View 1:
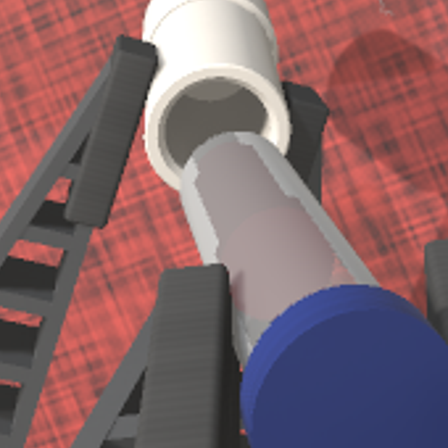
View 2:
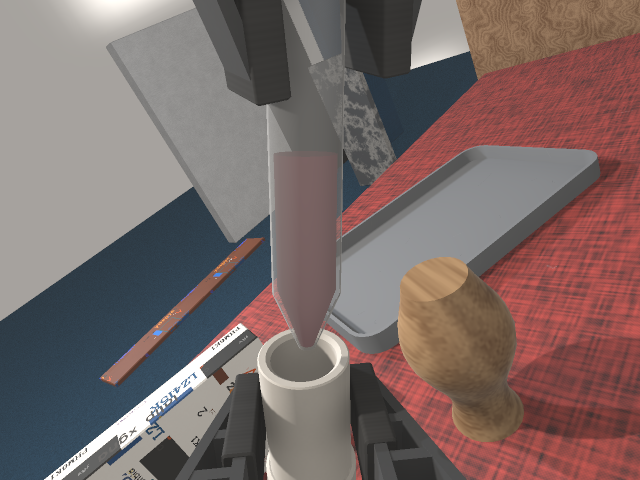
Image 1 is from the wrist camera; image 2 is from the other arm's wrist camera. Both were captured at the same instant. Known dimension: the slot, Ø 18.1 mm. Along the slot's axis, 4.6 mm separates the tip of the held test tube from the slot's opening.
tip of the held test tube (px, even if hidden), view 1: (221, 159)
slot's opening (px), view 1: (218, 133)
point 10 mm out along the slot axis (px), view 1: (220, 157)
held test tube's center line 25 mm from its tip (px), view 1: (246, 204)
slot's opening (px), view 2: (303, 354)
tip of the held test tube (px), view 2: (307, 346)
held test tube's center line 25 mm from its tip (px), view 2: (306, 255)
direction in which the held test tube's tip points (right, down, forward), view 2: [0.00, 0.96, 0.28]
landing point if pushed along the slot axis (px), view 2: (308, 360)
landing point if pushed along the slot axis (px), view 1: (220, 148)
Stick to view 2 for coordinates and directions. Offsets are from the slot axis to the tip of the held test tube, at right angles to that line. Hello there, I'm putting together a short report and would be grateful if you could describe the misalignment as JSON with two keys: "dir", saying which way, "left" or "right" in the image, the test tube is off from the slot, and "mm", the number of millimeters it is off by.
{"dir": "right", "mm": 1}
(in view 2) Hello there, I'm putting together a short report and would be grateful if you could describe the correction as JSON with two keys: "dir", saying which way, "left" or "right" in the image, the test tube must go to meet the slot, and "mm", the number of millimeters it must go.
{"dir": "left", "mm": 1}
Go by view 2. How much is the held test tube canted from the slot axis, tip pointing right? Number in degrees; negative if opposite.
-3
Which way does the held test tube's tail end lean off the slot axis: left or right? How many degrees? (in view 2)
3 degrees right
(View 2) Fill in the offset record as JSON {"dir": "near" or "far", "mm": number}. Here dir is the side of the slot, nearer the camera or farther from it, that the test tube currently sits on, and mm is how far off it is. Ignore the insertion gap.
{"dir": "near", "mm": 2}
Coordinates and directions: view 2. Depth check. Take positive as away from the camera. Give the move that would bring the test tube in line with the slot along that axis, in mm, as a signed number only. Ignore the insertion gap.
+2
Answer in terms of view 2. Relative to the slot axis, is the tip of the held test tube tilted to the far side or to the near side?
near side
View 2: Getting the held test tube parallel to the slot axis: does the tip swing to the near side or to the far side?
far side
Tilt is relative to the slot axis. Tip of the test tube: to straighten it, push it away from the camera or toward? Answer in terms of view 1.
Toward
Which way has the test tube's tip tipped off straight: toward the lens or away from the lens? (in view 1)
Away from the lens, by 7°.
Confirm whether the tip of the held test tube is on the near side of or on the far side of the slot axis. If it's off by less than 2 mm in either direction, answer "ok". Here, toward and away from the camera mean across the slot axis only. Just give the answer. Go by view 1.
far side
